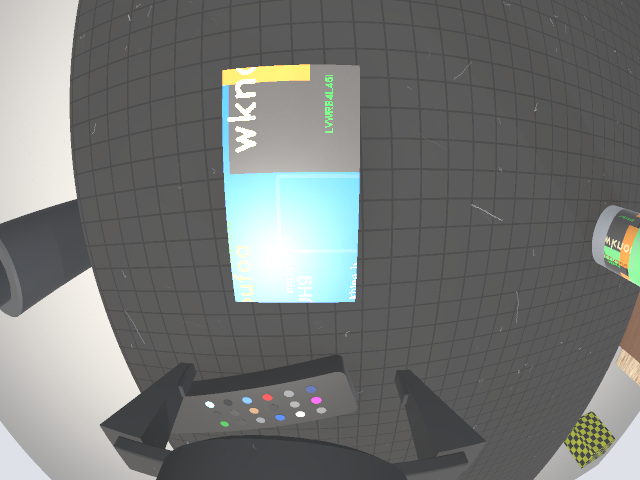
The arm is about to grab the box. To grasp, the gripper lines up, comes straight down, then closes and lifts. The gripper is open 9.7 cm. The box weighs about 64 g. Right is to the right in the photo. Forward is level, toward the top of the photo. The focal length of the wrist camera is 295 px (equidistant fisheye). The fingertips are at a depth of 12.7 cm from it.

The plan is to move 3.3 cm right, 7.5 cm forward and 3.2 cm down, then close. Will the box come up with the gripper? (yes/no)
no

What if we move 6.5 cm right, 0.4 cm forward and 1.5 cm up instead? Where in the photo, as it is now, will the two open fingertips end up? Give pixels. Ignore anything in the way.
(331, 390) and (522, 368)

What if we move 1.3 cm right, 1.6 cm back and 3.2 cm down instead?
(237, 356) and (400, 357)

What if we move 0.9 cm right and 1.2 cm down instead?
(218, 355) and (406, 358)

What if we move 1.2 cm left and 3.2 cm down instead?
(194, 331) and (362, 338)

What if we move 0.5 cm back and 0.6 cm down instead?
(201, 368) and (391, 374)

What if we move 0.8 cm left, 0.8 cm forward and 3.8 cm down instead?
(200, 315) and (367, 321)

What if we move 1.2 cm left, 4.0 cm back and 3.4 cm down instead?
(208, 379) and (356, 386)
